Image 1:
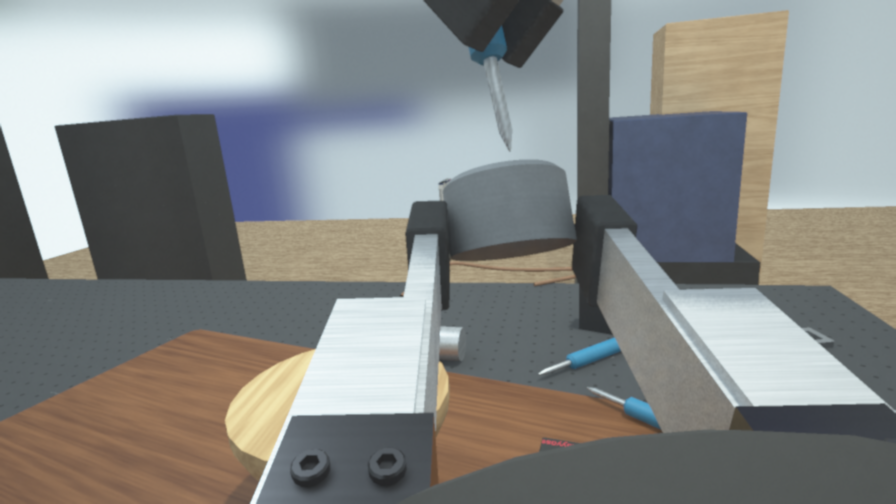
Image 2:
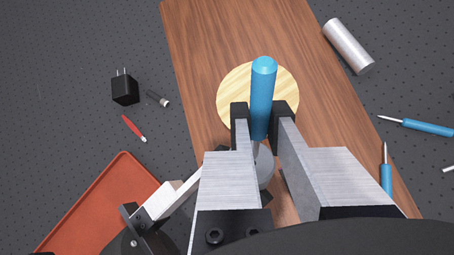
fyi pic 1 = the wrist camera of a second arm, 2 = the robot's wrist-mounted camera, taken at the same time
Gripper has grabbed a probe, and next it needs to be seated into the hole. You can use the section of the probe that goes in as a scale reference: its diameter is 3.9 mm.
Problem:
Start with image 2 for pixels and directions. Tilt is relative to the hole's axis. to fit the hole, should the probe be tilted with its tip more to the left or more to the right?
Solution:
left
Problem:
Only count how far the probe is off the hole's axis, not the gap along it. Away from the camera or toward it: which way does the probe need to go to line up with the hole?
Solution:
away
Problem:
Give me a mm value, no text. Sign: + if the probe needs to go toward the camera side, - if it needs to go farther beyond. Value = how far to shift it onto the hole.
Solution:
-1.1
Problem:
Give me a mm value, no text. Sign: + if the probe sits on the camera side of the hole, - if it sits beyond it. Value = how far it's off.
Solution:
1.1
